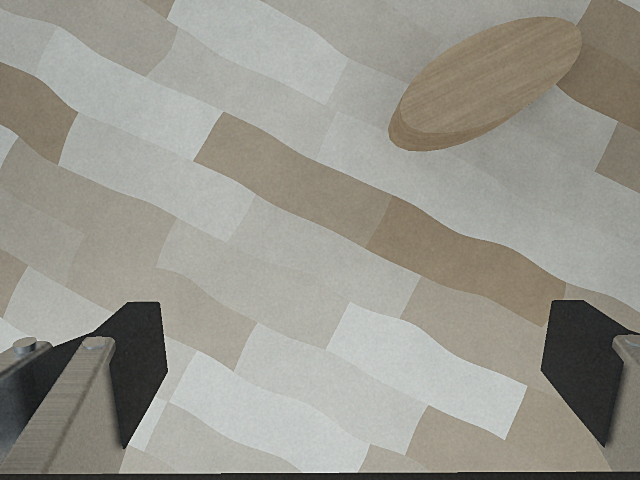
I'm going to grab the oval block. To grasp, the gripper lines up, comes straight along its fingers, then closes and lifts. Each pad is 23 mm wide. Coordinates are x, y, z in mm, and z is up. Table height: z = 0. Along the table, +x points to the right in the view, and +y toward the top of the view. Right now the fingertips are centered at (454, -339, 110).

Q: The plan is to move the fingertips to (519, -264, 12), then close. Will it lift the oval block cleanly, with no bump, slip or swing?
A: No.

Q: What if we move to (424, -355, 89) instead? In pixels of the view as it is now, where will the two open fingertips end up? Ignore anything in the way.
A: (92, 378) and (422, 377)

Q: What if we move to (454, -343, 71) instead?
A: (199, 331) and (493, 330)

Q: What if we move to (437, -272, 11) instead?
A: (197, 169) and (413, 168)

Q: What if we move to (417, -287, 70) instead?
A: (101, 177) and (391, 176)
